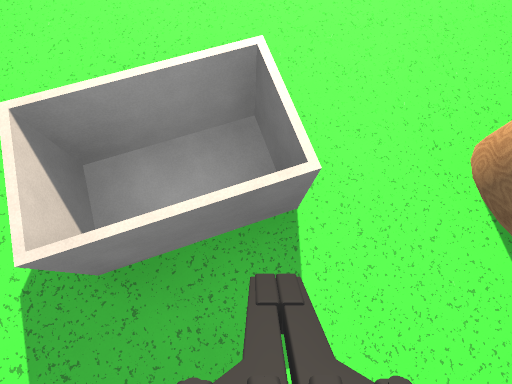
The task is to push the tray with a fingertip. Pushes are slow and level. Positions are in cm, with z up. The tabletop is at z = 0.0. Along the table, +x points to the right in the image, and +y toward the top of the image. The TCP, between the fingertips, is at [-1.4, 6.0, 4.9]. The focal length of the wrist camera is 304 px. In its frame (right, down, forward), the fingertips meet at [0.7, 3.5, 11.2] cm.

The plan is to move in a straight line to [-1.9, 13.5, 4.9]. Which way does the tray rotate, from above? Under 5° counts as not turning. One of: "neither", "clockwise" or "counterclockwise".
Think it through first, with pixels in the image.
The push goes from [275, 287] to [260, 110].
In the image, it goes mostly up.
The center of mass is at [176, 169]. Projected to the push's height, it's at [163, 147].
The push's line passes right of the center of mass.
Pushing up, right of the center of mass, turns it counterclockwise.
Answer: counterclockwise

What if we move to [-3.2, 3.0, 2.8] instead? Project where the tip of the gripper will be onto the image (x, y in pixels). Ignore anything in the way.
[226, 365]
